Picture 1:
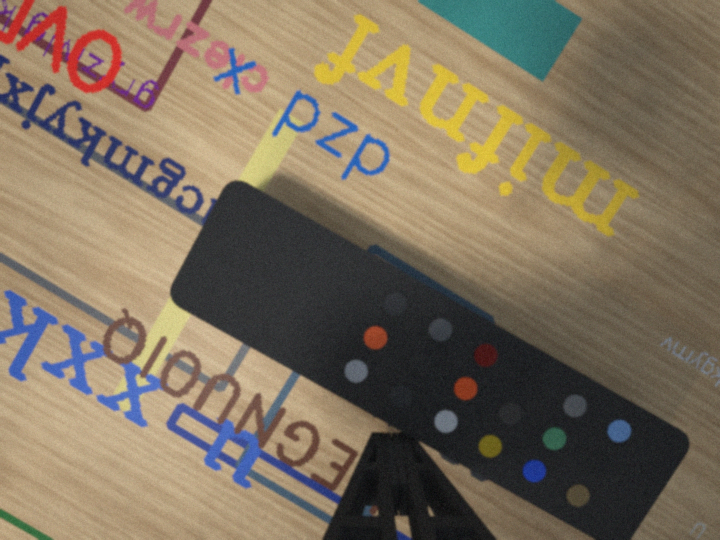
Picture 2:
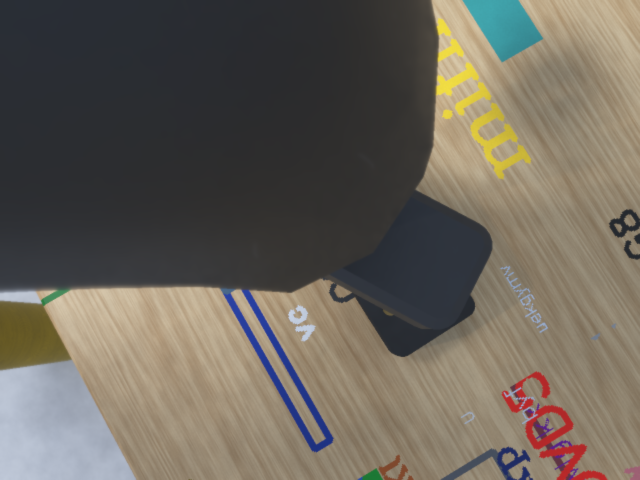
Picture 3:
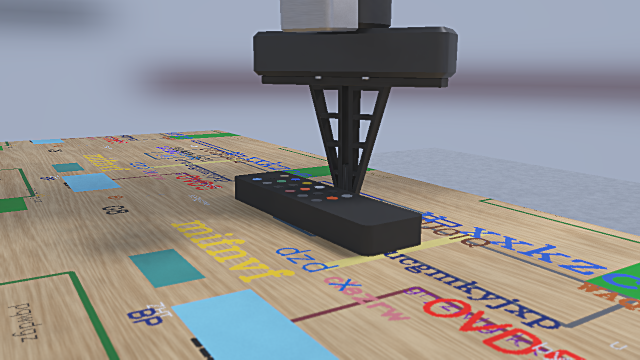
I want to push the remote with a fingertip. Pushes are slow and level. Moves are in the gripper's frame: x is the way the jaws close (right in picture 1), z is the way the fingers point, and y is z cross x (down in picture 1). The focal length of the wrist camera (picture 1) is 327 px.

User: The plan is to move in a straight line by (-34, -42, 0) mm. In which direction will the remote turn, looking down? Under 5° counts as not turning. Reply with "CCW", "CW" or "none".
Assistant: CW
